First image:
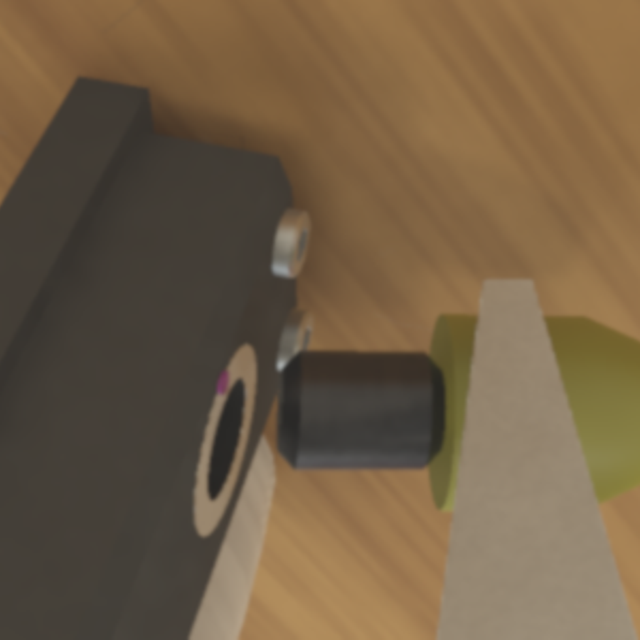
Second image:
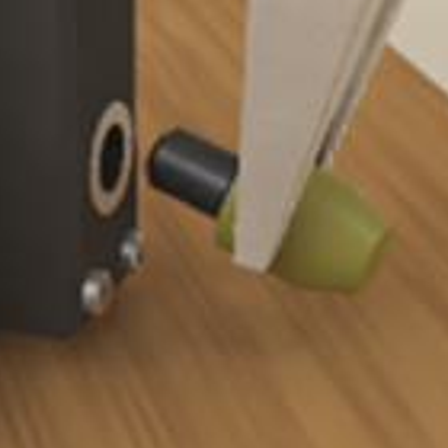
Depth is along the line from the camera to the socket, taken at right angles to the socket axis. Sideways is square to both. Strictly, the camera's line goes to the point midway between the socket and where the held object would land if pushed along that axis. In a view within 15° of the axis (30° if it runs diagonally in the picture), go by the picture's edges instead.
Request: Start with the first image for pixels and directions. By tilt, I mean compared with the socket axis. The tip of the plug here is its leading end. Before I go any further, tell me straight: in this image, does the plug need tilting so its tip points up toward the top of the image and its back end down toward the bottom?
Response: Yes
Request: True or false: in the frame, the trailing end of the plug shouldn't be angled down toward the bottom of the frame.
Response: False
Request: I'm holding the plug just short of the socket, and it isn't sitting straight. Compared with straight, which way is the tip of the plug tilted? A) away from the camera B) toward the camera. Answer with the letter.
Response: B
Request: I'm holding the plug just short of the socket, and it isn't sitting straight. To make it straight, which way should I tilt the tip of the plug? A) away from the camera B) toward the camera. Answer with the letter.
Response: A
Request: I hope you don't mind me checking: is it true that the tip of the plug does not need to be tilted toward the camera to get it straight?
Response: Yes
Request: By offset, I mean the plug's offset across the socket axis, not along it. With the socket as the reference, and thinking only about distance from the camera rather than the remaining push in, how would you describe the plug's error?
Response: Closer to the camera than the target
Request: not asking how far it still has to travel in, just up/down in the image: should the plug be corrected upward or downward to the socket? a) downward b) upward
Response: a
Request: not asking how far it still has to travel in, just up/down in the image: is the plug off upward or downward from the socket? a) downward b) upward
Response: b
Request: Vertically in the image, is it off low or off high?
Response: High
